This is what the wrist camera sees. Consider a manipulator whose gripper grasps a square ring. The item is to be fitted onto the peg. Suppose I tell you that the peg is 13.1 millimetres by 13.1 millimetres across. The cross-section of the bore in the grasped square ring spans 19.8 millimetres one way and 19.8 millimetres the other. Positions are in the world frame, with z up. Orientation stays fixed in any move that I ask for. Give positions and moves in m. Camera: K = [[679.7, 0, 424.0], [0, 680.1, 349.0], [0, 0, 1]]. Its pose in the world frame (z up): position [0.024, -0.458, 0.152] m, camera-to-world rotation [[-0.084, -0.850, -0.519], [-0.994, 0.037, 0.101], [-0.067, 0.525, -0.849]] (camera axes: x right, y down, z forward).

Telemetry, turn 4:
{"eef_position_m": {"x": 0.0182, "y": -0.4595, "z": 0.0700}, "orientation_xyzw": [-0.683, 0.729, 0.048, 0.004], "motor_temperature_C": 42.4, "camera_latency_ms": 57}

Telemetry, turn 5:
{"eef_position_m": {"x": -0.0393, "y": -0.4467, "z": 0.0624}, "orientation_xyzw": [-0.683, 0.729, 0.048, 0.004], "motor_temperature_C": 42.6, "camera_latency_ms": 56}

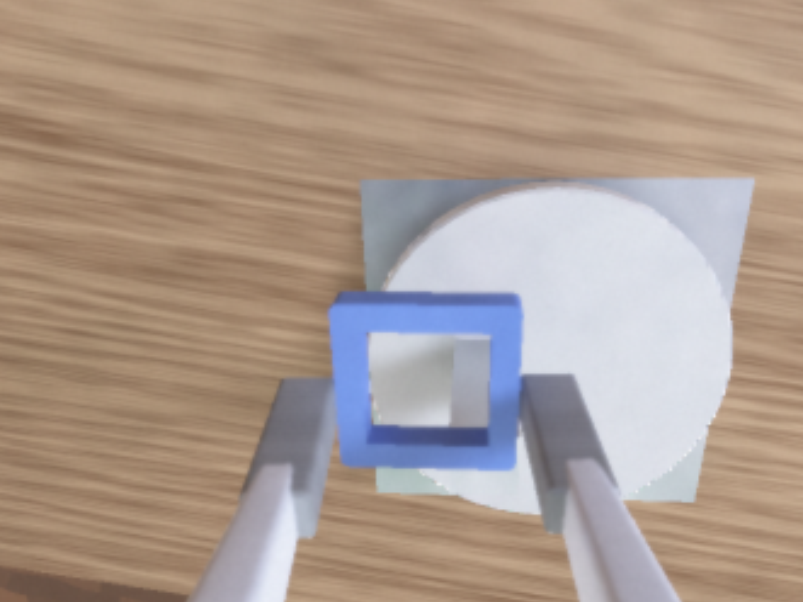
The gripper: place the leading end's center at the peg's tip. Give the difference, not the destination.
{"x": -0.0234, "y": -0.0081, "z": -0.0040}
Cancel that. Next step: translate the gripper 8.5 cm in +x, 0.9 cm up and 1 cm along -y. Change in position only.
{"x": 0.0850, "y": -0.0100, "z": 0.0090}
